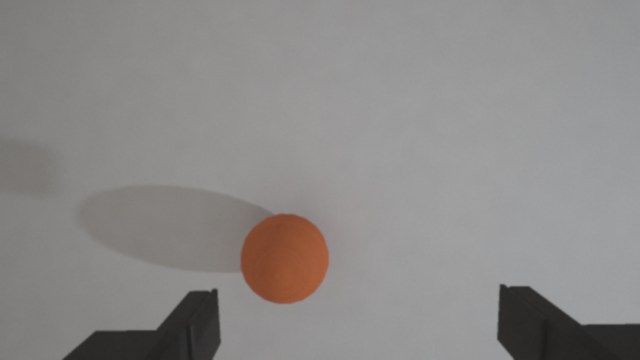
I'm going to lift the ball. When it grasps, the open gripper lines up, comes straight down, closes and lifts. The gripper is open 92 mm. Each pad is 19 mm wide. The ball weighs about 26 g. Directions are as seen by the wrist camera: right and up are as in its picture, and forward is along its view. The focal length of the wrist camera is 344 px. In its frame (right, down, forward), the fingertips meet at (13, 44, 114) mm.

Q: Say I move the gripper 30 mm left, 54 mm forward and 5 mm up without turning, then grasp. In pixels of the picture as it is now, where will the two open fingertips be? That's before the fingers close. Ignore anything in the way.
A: (189, 261) and (377, 258)

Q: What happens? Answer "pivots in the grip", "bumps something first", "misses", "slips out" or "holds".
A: holds
